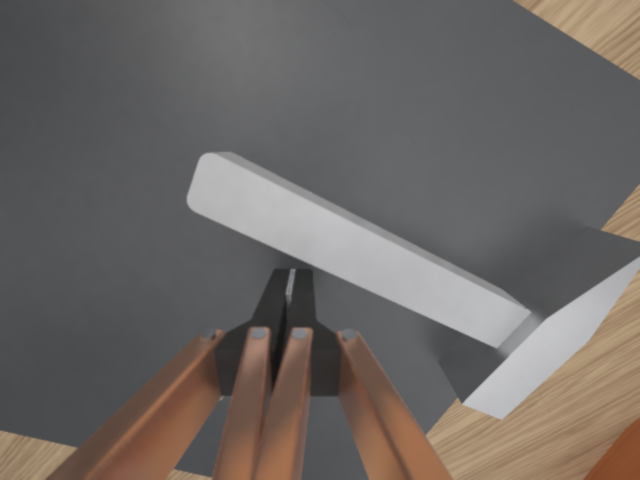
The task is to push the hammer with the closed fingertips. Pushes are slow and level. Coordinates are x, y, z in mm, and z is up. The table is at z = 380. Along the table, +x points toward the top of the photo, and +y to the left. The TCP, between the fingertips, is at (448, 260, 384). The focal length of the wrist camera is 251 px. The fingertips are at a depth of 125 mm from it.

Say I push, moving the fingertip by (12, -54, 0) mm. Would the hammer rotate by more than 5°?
Yes
